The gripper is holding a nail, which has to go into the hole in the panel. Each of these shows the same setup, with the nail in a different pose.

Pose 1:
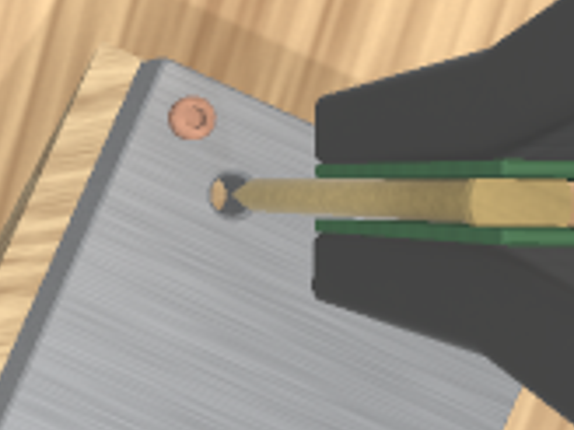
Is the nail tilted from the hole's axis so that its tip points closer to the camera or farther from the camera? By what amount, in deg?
0 deg
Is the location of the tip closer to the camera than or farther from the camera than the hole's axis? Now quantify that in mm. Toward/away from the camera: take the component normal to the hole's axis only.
0.5 mm closer
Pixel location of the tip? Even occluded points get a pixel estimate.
x=234, y=194
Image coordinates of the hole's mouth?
x=234, y=195

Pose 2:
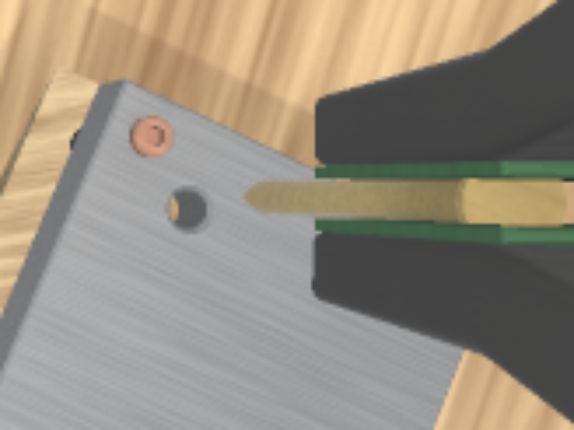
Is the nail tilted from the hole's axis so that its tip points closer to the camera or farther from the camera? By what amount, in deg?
7 deg farther
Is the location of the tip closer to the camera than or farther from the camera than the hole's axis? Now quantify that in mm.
0.8 mm farther
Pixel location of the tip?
x=245, y=196
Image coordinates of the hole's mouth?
x=190, y=209

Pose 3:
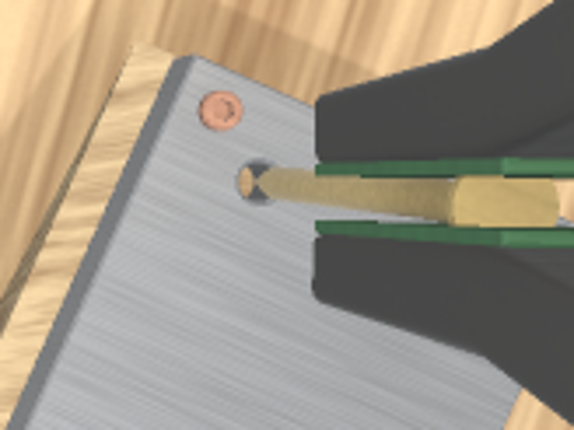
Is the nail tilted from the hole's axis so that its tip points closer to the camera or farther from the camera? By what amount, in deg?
2 deg farther
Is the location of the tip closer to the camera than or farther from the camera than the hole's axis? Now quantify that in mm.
6.3 mm closer
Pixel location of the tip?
x=257, y=181
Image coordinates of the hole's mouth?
x=260, y=182

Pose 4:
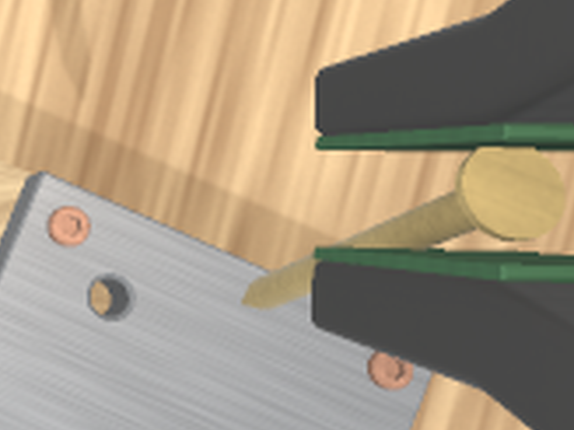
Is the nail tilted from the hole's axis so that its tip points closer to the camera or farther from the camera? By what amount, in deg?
1 deg closer
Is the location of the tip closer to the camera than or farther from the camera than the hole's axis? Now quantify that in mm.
9.6 mm farther
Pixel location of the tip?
x=242, y=302
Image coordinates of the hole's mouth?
x=111, y=297

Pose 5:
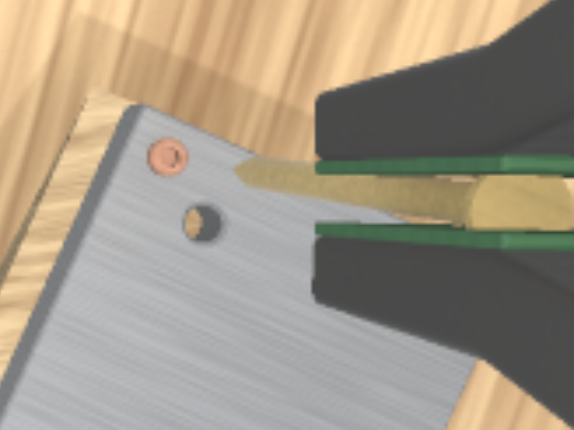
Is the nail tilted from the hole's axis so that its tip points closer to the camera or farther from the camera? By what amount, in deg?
2 deg closer
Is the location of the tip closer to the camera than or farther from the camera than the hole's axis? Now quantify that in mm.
6.8 mm closer
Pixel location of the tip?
x=234, y=169
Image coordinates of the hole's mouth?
x=205, y=224

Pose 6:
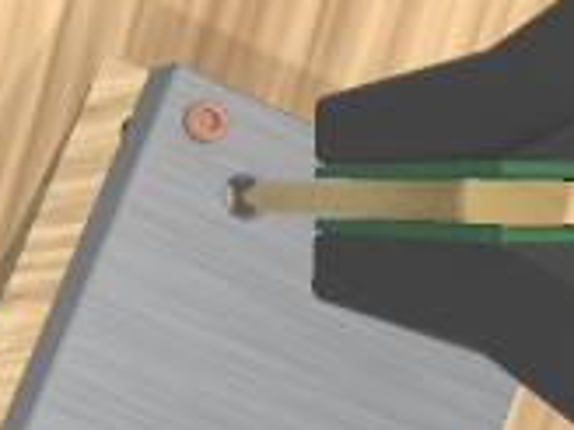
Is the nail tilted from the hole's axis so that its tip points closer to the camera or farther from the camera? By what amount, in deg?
6 deg farther
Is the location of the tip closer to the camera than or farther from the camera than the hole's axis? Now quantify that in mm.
3.1 mm closer
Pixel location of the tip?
x=245, y=196
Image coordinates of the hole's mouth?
x=247, y=196

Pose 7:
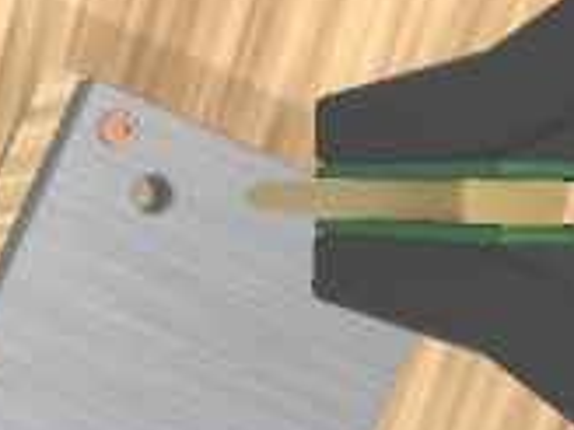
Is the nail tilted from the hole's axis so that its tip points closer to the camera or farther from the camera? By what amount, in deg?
0 deg
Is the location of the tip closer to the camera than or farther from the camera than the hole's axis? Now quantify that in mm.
0.0 mm
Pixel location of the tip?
x=245, y=196
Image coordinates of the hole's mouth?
x=154, y=194

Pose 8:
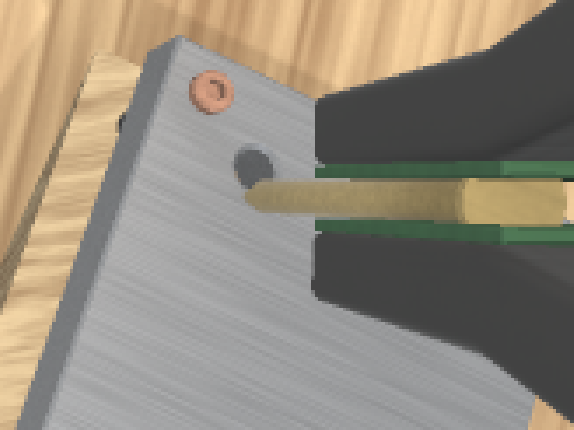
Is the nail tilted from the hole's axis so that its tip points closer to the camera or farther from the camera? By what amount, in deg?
13 deg farther
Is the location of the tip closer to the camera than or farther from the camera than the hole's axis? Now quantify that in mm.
3.1 mm closer
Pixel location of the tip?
x=245, y=196
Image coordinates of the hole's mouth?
x=257, y=168
